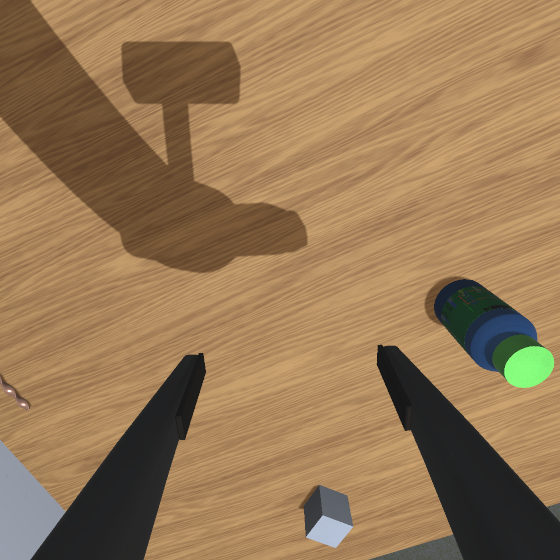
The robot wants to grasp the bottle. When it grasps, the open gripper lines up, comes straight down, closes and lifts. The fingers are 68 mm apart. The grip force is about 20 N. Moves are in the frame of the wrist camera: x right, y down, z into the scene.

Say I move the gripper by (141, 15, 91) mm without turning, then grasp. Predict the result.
It's held firmly, and lifts cleanly.

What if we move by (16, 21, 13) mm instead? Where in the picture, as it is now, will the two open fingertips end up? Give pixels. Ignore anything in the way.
(248, 404) and (406, 397)

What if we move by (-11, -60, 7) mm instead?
(182, 215) and (346, 206)
